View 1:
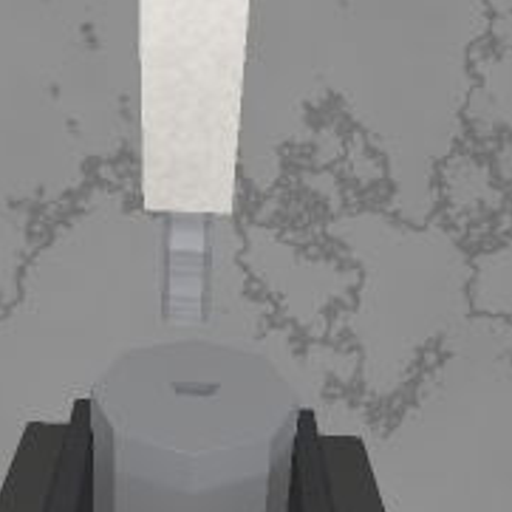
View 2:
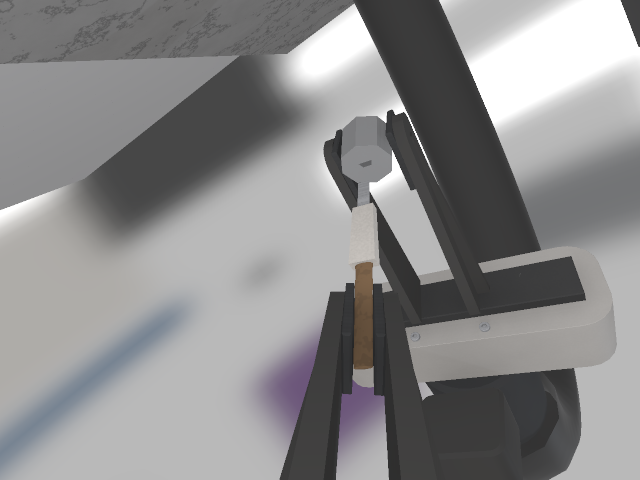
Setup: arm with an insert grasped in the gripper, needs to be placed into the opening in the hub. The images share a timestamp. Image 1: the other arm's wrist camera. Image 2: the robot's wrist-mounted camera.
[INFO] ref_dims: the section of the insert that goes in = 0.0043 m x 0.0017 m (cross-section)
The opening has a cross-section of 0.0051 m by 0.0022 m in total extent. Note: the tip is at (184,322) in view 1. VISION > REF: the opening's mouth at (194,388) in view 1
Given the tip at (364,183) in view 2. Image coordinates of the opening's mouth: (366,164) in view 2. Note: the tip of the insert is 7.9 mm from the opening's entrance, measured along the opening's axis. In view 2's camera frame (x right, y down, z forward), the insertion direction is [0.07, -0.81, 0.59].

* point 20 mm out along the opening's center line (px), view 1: (202,191)
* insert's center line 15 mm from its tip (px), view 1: (189,165)
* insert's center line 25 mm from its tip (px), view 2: (364,240)
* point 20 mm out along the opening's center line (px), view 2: (366,206)
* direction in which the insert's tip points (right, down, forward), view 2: [0.07, -0.81, 0.59]
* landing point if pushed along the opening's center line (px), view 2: (364,167)
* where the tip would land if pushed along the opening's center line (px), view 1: (182,395)

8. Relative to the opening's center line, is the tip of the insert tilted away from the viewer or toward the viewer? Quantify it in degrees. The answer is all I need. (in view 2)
0°

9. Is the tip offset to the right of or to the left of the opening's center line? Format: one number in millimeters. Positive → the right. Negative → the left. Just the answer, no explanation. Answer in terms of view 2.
-0.5
